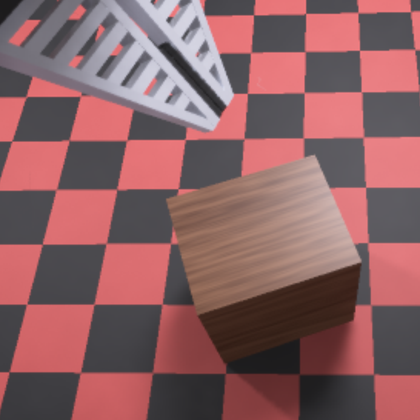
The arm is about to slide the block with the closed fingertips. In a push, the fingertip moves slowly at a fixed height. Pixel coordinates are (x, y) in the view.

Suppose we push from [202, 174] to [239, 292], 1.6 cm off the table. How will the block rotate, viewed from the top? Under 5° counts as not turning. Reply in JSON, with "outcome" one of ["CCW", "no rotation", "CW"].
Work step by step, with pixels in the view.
In the view, it goes mostly down.
The center of mass is at [267, 264]. Projected to the push's height, it's at [270, 279].
The push's line passes left of the center of mass.
Pushing down, left of the center of mass, turns it counterclockwise.
Answer: {"outcome": "CCW"}
